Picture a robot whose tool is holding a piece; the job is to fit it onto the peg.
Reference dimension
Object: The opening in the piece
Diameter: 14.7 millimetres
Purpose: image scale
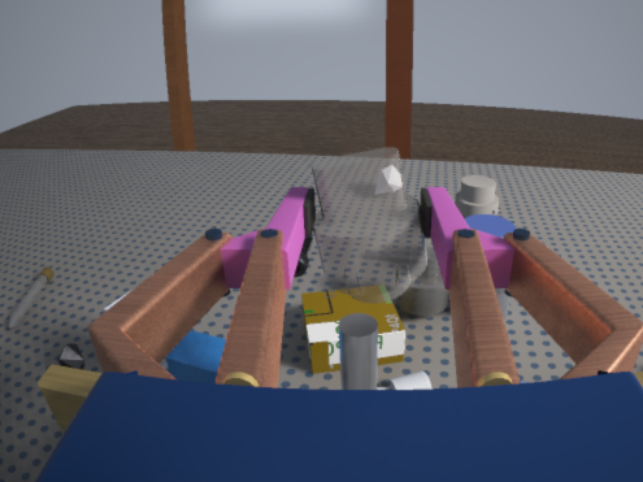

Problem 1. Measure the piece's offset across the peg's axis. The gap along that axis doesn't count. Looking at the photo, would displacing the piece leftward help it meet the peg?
Yes
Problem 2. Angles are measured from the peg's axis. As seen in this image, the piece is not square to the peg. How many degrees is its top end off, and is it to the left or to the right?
10 degrees, to the left
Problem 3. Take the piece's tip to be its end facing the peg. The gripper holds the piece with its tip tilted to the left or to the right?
The tip is tilted to the right.
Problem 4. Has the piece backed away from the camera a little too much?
Yes
